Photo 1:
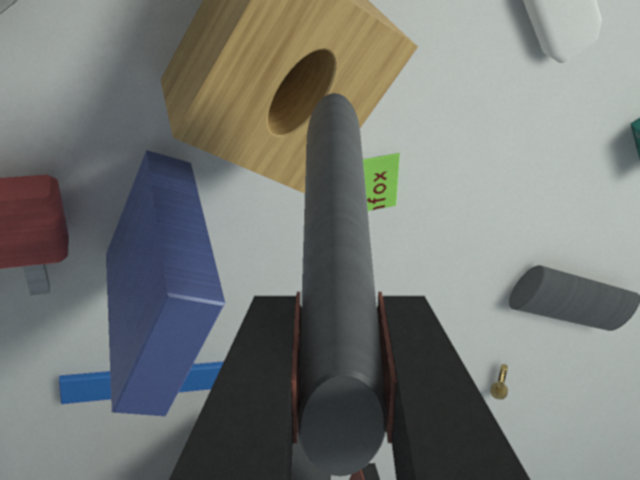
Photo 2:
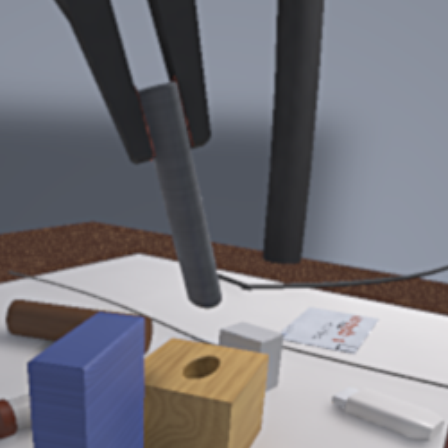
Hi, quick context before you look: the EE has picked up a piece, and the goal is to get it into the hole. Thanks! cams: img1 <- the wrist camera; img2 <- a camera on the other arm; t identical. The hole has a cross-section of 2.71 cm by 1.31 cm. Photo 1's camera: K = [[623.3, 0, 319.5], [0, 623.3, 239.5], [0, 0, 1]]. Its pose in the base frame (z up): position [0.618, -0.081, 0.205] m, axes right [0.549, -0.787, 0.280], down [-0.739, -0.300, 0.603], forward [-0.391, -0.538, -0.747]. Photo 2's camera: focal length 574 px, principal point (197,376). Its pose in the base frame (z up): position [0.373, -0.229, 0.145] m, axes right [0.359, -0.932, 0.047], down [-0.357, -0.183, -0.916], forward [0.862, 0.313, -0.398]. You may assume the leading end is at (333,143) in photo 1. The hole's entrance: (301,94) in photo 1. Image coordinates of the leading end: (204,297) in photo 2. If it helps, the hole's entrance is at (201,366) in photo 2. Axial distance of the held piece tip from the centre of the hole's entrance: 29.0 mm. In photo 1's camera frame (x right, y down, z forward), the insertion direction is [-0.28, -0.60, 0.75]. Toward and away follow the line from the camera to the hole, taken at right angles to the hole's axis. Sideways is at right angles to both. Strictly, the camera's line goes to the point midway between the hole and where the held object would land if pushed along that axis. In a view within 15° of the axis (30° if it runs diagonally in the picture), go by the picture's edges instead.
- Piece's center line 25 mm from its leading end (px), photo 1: (335,209)
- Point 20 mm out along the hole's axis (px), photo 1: (321,129)
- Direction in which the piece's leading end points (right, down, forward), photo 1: [0.00, -0.66, 0.75]
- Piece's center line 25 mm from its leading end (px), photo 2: (190,235)
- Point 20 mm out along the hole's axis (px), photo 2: (203,320)
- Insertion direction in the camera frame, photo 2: [-0.05, 0.92, 0.40]
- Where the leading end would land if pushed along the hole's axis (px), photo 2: (201,365)
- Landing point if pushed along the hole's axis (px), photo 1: (301,91)
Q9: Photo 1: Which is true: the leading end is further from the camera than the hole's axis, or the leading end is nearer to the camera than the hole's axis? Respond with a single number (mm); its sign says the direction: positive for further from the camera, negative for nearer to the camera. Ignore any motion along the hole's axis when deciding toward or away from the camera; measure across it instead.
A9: -0.8
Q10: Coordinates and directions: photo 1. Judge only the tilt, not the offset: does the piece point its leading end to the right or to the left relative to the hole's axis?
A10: Right
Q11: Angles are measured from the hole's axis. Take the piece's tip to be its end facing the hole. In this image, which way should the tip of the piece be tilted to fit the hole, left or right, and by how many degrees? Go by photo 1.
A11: Left, 15.4 degrees
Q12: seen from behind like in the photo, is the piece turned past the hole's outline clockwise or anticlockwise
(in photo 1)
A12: anticlockwise
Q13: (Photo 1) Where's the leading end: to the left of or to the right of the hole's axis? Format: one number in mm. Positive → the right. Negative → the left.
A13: 0.6
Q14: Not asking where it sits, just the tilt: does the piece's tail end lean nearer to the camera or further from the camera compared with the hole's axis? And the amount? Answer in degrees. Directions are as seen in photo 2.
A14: Nearer, 6.4 degrees
